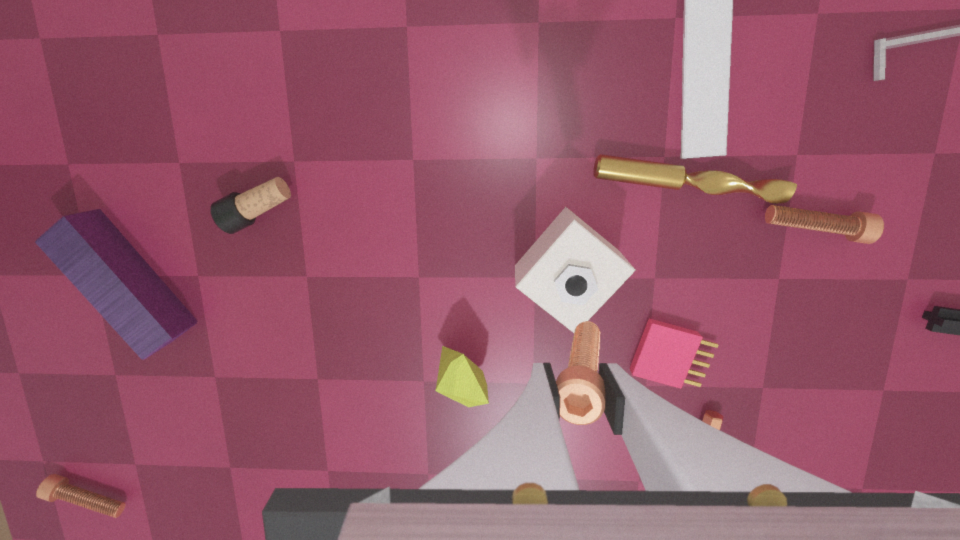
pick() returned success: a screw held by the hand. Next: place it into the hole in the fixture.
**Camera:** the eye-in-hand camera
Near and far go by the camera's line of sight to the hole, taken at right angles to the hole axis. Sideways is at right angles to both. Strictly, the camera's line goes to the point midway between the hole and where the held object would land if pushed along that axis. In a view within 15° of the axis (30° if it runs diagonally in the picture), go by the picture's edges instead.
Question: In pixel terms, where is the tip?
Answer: [587, 332]
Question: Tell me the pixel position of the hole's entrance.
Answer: [576, 285]
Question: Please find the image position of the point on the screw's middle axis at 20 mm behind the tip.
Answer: [583, 361]
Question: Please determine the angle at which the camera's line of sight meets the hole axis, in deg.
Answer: 19
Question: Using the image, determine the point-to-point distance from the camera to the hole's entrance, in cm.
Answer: 19.3 cm
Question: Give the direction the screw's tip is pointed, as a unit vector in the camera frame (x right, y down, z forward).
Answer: [0.26, -0.27, 0.93]
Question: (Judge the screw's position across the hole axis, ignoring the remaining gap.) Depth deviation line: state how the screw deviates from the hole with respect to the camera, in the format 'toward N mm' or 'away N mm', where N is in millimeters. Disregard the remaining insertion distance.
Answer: away 4 mm
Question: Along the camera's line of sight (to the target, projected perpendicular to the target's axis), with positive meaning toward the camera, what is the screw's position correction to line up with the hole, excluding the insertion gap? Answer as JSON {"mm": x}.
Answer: {"mm": 4}
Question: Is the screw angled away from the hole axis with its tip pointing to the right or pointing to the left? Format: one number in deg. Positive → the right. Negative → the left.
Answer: +11
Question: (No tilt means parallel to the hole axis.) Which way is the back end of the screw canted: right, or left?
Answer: It's canted left.
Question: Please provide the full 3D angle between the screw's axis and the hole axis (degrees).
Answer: 11
